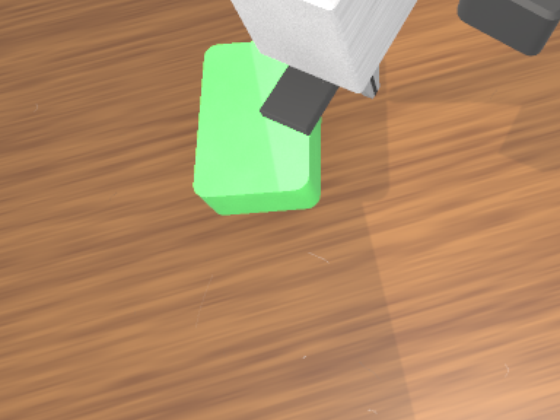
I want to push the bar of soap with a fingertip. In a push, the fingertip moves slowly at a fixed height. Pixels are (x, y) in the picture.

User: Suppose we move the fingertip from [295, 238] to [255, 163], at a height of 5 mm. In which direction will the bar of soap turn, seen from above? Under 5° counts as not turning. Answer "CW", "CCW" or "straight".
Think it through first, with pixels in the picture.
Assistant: In the picture, it goes mostly up.
The center of mass is at [262, 125]. Projected to the push's height, it's at [265, 131].
The push's line passes left of the center of mass.
Pushing up, left of the center of mass, turns it clockwise.
Answer: CW
